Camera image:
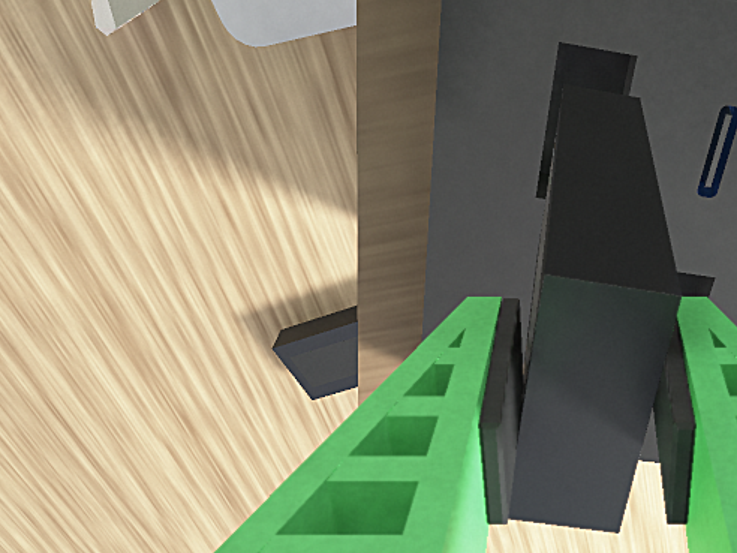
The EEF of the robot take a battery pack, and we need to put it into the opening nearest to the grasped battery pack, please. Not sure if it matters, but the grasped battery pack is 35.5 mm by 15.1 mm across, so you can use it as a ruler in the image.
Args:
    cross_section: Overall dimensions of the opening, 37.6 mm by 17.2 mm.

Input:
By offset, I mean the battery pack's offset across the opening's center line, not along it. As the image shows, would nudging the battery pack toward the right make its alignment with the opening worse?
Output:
Yes
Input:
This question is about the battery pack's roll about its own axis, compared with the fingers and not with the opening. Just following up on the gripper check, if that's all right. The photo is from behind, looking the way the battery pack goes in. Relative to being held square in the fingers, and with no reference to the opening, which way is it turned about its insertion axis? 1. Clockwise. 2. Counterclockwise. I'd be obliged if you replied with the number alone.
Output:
1
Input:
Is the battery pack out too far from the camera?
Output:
No
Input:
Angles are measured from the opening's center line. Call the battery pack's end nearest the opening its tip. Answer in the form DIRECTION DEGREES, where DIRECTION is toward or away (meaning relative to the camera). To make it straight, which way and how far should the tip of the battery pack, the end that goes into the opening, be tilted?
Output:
toward 7
